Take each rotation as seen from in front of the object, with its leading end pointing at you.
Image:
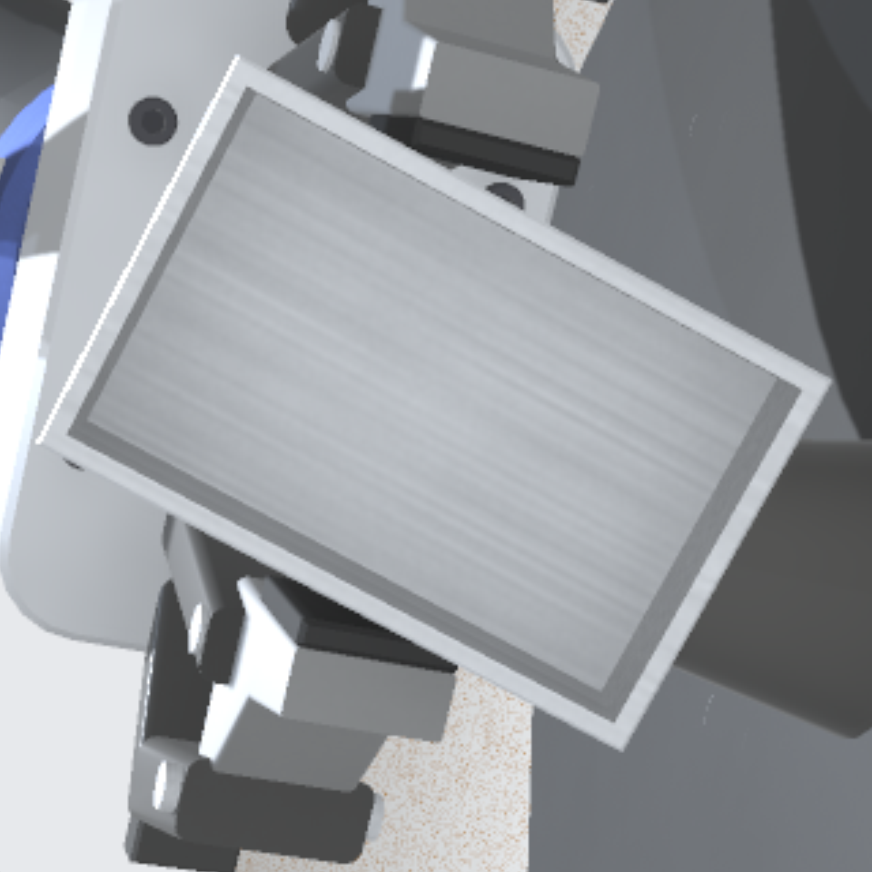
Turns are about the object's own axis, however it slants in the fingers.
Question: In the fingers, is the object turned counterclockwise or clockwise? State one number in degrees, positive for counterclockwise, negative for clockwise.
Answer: -15
